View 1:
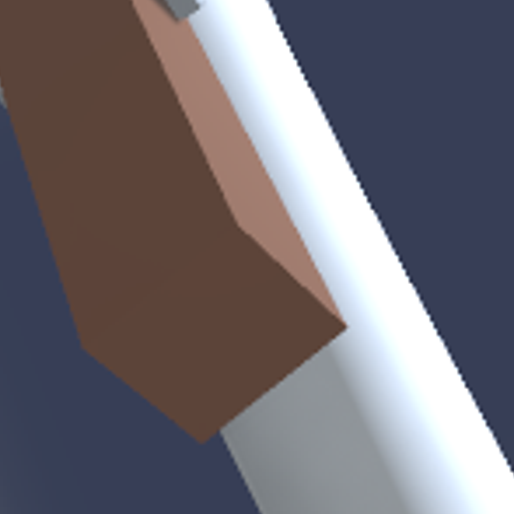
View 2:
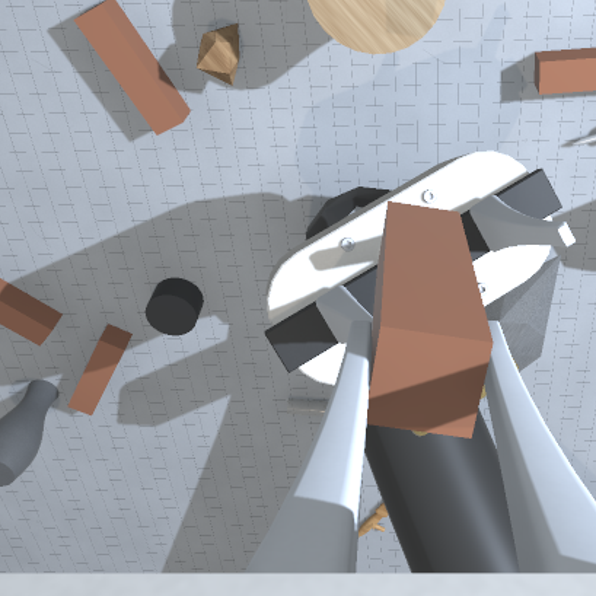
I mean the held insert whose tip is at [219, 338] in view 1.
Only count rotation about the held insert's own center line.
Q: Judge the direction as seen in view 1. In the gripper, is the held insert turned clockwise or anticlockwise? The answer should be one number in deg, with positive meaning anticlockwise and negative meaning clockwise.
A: 9
